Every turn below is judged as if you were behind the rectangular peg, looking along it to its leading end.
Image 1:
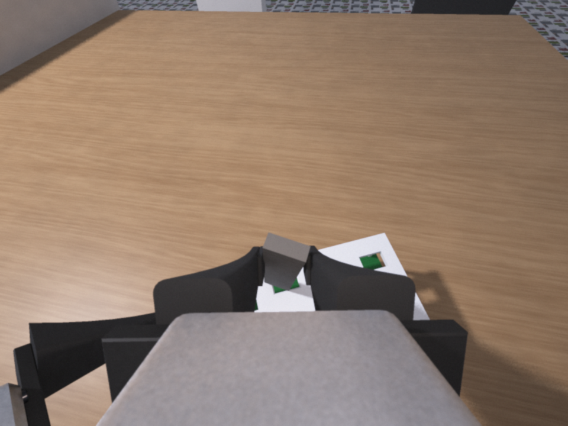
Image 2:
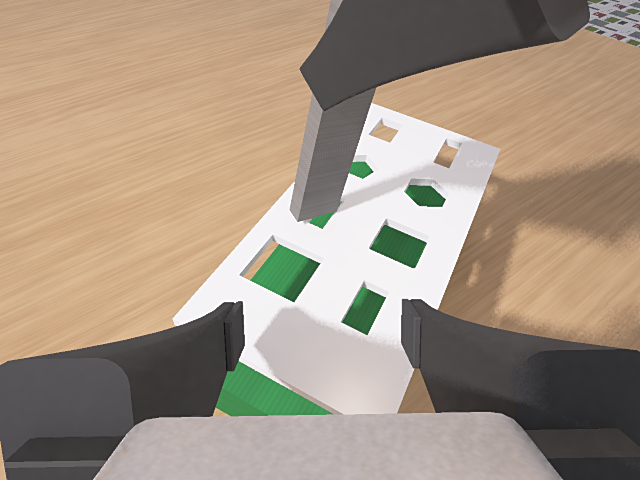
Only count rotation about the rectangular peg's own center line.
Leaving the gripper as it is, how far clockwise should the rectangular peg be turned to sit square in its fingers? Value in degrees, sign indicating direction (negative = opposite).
-18.9
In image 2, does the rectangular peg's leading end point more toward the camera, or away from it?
Away
